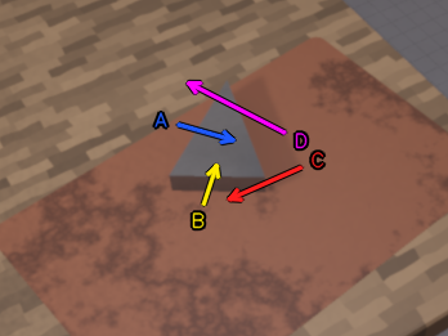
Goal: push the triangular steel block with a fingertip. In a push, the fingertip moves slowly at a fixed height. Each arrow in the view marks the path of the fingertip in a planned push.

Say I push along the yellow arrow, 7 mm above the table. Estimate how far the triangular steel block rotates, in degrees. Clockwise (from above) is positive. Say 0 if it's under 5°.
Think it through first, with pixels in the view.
The push goes from (203, 204) to (216, 165).
In the view, it goes mostly up.
The center of mass is at (221, 149).
The push's line passes through the center of mass.
Pushing up, through the center of mass, slides it with almost no turn.
Answer: 0
